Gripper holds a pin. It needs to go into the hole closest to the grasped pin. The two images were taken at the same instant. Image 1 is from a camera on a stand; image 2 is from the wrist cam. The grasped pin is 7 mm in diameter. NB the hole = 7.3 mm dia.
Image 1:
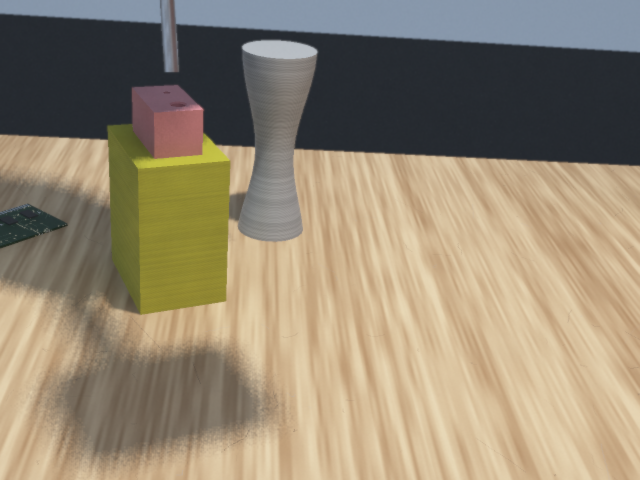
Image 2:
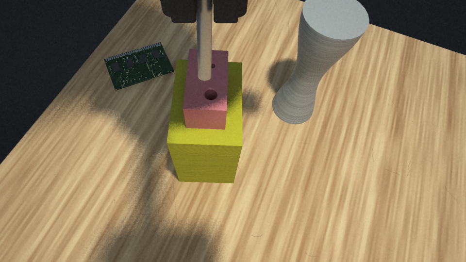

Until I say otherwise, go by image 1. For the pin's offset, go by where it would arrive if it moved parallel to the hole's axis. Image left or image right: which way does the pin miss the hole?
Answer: Image left
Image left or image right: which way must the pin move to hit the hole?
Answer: Image right
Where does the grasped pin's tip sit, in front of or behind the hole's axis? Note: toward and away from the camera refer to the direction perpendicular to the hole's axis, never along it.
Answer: in front
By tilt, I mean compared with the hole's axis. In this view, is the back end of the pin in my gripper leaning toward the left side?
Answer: Yes
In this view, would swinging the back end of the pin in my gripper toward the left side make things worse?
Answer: Yes
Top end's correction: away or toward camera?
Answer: toward
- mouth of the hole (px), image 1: x=178, y=104
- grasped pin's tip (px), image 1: x=171, y=71
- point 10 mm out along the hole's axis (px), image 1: x=178, y=84
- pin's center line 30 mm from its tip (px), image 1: x=167, y=7
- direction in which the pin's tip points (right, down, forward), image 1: [0.03, 0.98, 0.21]
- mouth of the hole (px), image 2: x=210, y=93
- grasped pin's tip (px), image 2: x=204, y=76
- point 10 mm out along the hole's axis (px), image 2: x=210, y=83
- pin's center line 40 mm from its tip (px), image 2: x=204, y=1
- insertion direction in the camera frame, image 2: [-0.06, 0.45, 0.89]
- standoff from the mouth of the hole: 16 mm
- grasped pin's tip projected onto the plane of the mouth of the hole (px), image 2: x=205, y=93
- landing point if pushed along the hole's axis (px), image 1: x=171, y=104
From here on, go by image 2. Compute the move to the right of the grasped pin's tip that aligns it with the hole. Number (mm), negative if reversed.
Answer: 3
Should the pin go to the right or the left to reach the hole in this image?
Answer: The right
